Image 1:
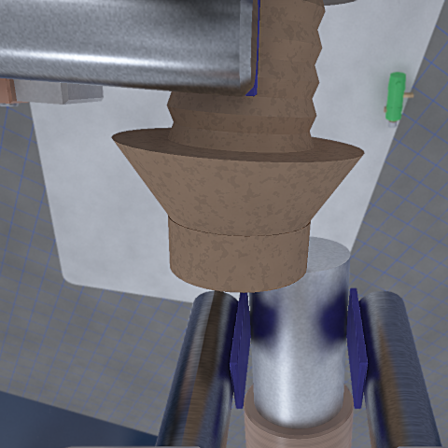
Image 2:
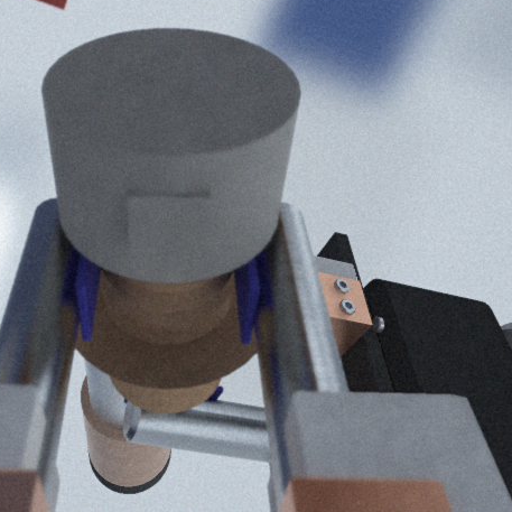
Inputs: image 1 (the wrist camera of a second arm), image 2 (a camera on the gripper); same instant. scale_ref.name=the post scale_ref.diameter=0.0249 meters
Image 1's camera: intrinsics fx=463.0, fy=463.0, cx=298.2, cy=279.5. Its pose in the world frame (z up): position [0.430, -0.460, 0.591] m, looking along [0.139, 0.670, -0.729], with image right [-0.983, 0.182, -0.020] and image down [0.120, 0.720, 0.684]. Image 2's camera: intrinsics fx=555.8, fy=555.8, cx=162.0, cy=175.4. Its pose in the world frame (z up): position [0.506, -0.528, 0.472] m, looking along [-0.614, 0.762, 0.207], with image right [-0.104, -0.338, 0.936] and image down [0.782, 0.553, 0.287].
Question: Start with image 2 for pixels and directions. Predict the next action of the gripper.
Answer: Swing the grasped item's back end 4 deg closer to the camera, pivoting on its leading end. Shift the grasped item 10 mm left and 13 mm farther from the camera. Then guide it straight on.
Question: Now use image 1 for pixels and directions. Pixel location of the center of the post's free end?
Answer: (298, 252)
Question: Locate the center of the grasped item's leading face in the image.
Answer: (239, 265)
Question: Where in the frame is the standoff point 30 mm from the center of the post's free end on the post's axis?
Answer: (298, 121)
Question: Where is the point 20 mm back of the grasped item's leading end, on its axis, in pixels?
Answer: (241, 172)
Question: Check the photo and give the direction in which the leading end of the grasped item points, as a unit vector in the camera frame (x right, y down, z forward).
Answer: [-0.07, 0.92, 0.39]
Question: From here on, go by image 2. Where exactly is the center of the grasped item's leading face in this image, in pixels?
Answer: (165, 358)
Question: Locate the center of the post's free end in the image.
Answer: (125, 315)
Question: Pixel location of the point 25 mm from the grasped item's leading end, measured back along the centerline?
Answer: (167, 292)
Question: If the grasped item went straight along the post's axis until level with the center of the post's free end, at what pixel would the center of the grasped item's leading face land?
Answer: (165, 360)
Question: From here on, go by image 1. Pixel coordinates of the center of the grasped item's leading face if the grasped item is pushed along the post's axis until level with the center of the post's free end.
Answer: (239, 270)
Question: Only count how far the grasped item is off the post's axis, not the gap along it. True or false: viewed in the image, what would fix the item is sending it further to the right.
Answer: True
